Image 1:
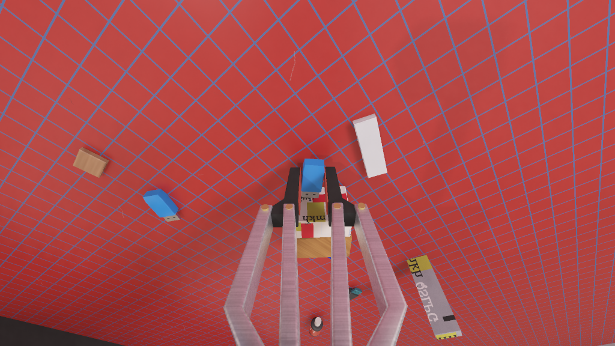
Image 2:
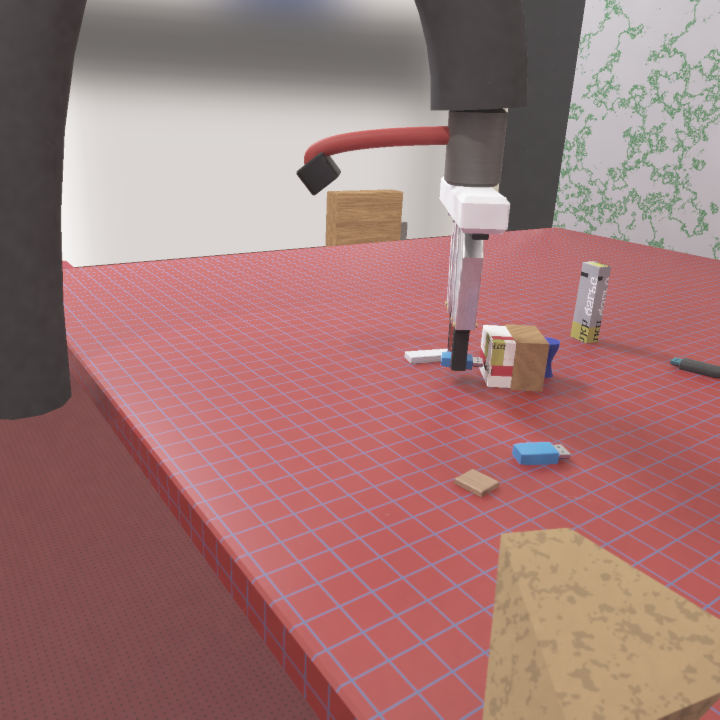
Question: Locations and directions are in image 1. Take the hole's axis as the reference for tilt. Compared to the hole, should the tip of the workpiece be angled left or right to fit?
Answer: Right.
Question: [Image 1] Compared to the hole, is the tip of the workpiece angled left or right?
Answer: Left.
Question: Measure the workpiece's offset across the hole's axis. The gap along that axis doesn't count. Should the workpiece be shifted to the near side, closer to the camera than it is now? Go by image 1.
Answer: No
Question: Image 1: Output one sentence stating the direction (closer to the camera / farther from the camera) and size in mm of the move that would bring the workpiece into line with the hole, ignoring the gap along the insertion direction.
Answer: Move it 3.2 mm farther from the camera.
